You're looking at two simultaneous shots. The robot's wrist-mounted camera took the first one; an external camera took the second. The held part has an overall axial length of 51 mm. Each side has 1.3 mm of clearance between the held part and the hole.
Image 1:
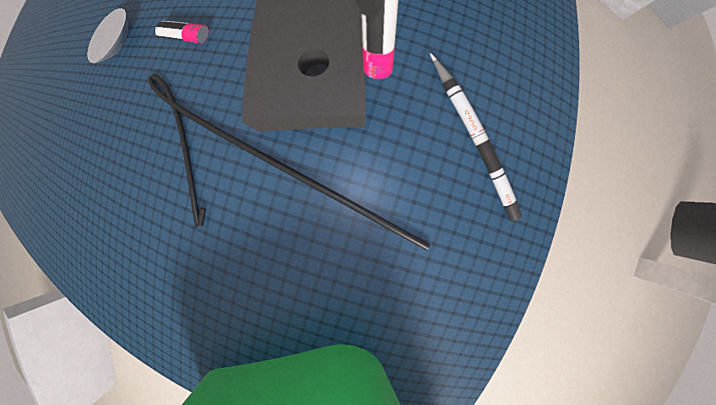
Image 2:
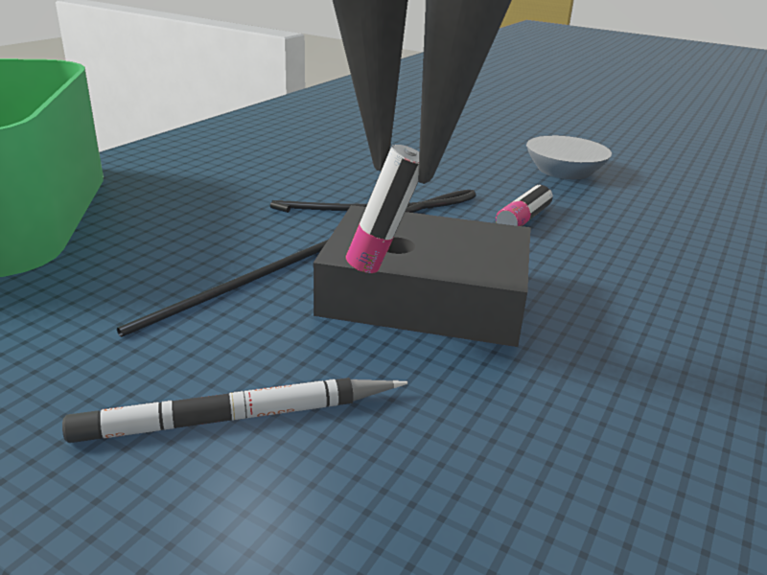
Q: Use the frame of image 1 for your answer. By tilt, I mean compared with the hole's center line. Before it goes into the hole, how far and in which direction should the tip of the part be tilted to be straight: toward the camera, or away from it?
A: 18.9° away from the camera
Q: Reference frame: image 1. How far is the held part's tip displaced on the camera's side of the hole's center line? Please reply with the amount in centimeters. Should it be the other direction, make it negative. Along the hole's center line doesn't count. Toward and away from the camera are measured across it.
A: +1.14
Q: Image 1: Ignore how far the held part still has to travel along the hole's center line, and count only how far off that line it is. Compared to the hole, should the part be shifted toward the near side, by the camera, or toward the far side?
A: Toward the far side, 11.4 mm.
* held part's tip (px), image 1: (377, 68)
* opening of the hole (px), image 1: (313, 62)
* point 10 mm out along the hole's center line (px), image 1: (310, 53)
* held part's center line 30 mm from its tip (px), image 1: (379, 20)
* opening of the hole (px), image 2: (396, 245)
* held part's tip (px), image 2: (362, 263)
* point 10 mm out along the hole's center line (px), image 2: (397, 224)
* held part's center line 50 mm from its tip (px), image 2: (409, 153)
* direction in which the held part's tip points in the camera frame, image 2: [-0.36, 0.79, 0.49]
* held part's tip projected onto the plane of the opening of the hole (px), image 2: (362, 276)
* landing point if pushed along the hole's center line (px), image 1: (377, 74)
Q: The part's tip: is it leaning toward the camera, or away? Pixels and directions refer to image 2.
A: away
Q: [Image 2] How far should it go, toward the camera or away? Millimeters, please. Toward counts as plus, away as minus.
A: -31.0 mm
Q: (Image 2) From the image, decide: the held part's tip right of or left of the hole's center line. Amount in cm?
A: left, 1.41 cm
